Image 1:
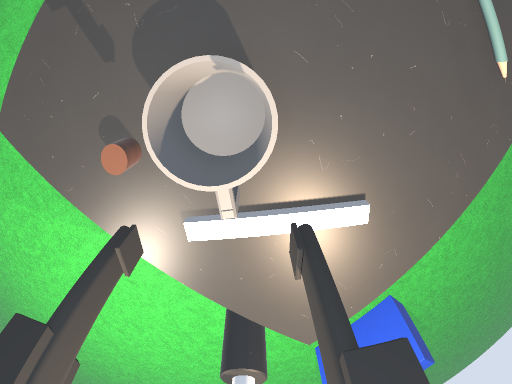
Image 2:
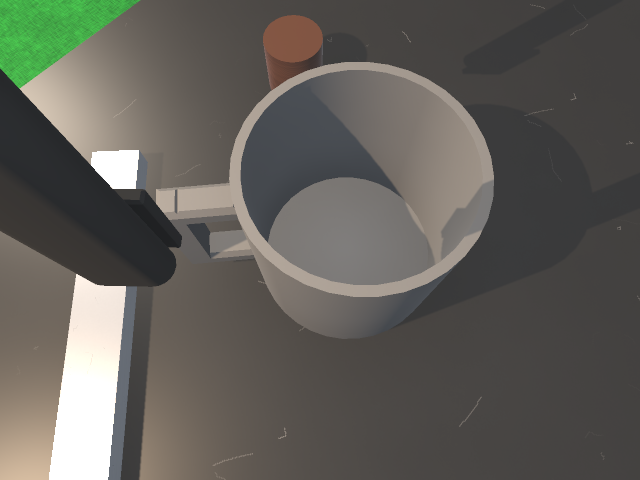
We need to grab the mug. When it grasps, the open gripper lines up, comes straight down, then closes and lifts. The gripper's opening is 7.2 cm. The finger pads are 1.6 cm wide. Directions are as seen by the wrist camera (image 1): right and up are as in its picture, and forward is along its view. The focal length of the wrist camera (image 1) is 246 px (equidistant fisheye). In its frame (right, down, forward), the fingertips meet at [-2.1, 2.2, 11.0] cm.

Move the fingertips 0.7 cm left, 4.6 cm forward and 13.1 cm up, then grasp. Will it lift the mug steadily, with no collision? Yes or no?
No

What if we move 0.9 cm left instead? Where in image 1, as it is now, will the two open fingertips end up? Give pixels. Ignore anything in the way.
[124, 237] and [269, 238]

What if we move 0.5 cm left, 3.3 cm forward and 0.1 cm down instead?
[156, 231] and [273, 230]

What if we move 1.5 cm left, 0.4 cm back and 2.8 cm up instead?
[110, 181] and [257, 175]

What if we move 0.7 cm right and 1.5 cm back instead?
[138, 245] and [312, 244]

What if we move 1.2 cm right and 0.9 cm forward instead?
[167, 236] and [310, 234]

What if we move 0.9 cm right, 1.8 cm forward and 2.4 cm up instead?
[168, 190] and [302, 187]

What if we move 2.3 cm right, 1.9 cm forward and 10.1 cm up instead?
[199, 60] and [319, 58]

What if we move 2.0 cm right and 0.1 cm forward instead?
[178, 240] and [331, 236]
